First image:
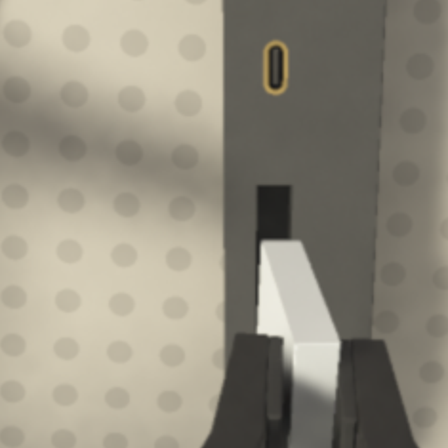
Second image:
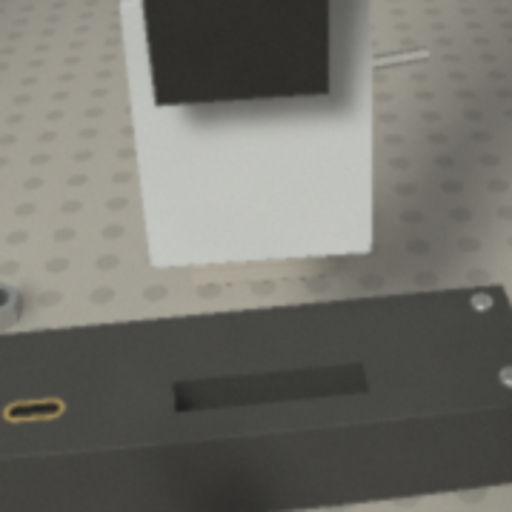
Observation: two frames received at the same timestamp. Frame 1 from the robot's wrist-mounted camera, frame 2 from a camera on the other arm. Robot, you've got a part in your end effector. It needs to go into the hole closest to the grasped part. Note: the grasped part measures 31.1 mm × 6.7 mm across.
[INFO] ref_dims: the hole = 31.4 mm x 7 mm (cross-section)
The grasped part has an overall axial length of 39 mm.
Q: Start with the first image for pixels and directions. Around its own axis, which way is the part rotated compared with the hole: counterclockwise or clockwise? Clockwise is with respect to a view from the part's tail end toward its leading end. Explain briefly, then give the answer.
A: Across its leading end, its midline runs from (257, 321) to (295, 321)
Matched to the hole, that would run from (257, 322) to (295, 320)
So it's rolled about 2° clockwise
Answer: Clockwise
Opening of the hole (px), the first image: (273, 259)
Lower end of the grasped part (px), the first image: (276, 321)
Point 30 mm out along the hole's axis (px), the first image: (276, 326)
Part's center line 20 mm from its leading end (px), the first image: (293, 376)
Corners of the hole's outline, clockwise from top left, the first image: (256, 184), (292, 184), (290, 330), (255, 330)
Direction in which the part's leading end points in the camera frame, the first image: [-0.15, -0.37, 0.92]
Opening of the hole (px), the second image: (270, 387)
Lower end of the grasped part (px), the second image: (260, 248)
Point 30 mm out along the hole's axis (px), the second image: (260, 238)
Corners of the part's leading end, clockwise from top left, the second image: (153, 245), (364, 229), (371, 253), (151, 269)
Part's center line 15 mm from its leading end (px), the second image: (254, 154)
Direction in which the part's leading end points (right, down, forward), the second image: [0.03, 0.82, 0.57]
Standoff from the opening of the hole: 28.1 mm
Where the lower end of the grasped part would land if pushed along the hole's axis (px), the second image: (269, 387)
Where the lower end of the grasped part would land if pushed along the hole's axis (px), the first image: (273, 258)
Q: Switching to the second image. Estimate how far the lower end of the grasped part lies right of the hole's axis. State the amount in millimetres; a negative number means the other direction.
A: -0.1
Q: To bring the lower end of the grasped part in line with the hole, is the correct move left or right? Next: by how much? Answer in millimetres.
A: 0.1 mm right
